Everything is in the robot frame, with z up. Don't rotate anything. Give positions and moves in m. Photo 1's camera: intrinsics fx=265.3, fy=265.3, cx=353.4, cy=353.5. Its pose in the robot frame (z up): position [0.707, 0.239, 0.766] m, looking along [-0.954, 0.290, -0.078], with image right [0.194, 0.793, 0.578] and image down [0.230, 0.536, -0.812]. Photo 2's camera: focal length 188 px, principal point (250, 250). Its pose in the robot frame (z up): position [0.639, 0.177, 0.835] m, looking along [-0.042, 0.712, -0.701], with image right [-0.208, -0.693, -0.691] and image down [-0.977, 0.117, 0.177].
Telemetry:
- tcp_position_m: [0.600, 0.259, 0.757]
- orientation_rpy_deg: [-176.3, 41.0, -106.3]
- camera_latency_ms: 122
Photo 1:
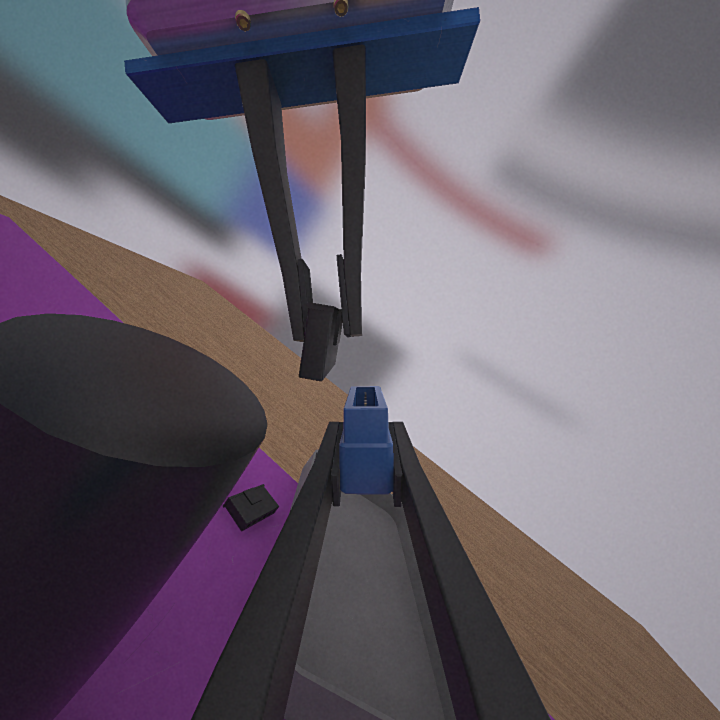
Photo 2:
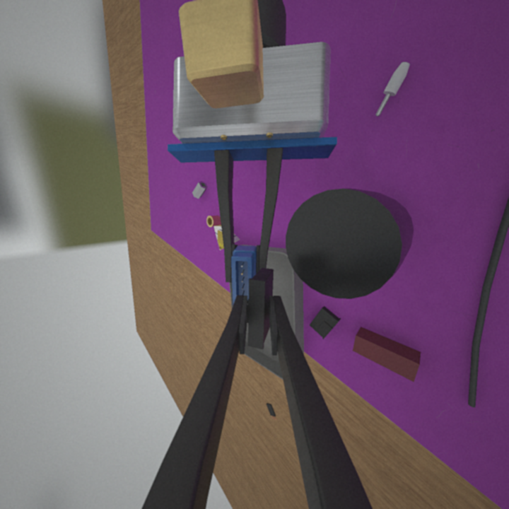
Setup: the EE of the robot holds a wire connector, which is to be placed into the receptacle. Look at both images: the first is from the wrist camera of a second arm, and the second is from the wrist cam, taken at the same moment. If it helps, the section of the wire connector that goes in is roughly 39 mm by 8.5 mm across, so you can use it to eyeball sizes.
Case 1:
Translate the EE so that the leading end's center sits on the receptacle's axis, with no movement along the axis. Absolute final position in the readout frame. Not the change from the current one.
[0.605, 0.273, 0.768]
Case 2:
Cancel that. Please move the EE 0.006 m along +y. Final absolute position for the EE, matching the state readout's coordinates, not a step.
[0.600, 0.265, 0.757]
